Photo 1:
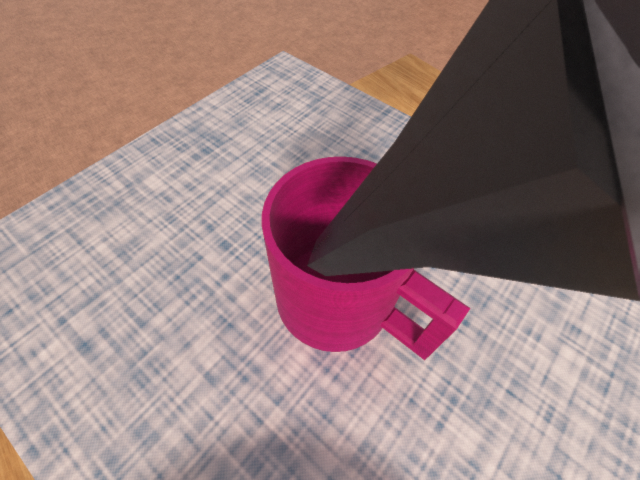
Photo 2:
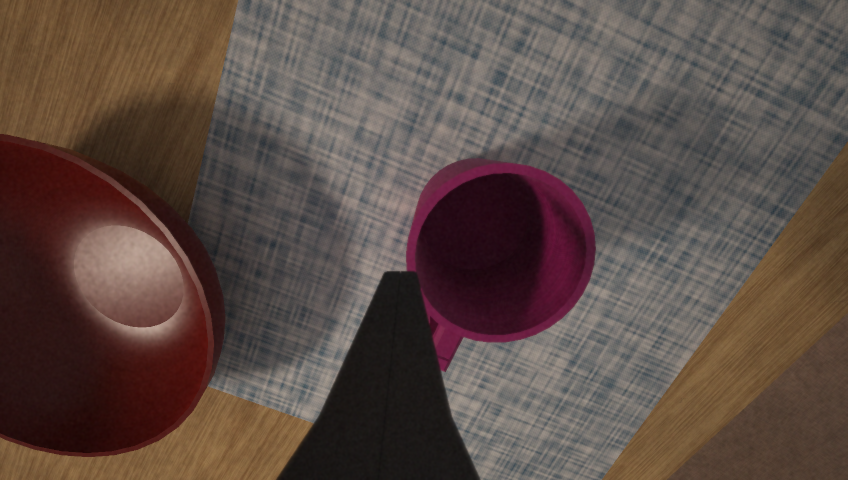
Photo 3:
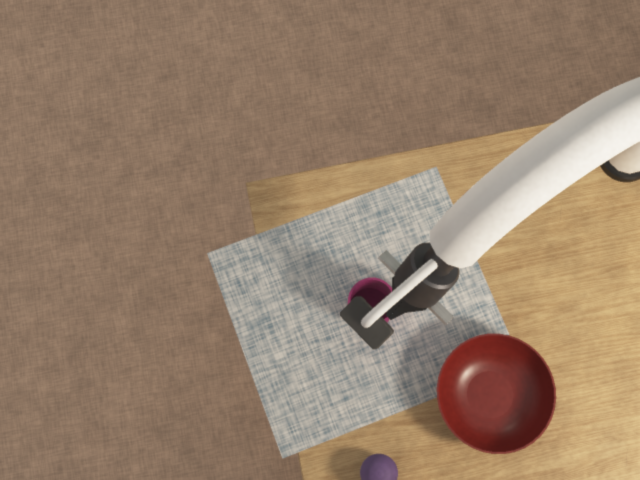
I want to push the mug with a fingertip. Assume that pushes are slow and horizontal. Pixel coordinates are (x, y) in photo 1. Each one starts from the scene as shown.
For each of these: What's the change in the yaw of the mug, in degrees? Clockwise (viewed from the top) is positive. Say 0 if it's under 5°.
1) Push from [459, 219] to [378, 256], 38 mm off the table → 0
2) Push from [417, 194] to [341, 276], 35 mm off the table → 0
